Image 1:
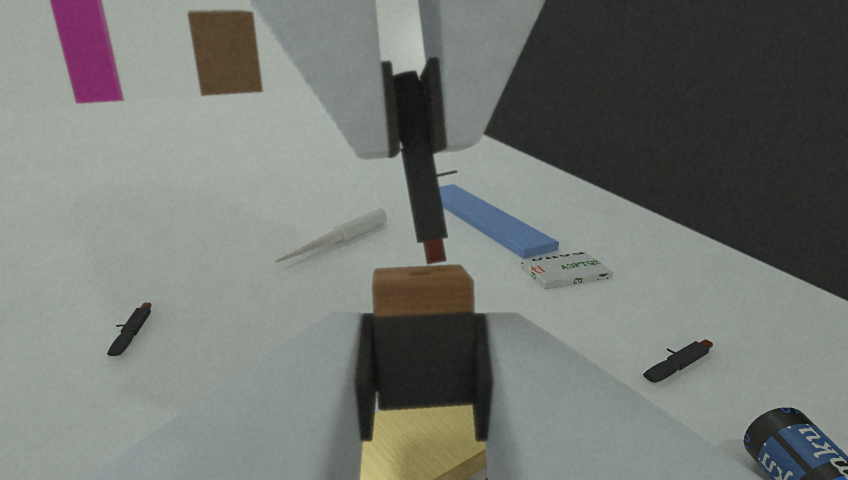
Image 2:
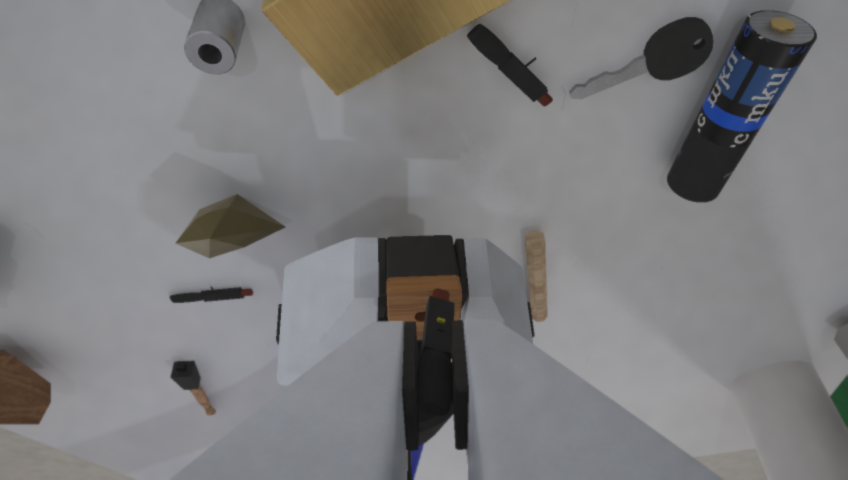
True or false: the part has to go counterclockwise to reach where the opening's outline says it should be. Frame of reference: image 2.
True.

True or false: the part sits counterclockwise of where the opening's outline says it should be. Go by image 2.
False.

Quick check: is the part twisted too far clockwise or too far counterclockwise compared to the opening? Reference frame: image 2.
clockwise

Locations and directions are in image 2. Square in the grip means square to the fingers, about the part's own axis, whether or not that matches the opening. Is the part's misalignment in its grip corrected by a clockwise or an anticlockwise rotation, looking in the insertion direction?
Anticlockwise

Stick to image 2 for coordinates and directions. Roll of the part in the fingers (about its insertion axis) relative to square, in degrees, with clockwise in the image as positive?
18°

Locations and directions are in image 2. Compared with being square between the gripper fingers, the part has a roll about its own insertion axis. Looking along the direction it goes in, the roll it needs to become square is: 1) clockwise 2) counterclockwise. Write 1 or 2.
2

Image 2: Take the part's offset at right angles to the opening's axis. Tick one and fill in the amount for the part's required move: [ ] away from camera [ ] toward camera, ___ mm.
Away from camera, 7.7 mm

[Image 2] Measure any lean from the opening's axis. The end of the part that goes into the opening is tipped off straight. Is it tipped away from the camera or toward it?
away

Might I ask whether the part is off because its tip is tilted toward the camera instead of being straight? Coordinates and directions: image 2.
No

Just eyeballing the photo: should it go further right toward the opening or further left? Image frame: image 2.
It should go further left.

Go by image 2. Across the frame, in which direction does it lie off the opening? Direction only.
right

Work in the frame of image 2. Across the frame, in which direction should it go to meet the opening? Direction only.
left

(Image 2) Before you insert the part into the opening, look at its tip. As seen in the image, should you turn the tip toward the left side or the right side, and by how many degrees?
The left side, 6 degrees

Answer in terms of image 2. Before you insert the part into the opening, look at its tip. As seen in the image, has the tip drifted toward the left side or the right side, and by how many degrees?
The right side, 6 degrees

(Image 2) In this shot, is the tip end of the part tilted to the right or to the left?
It's tilted to the right.
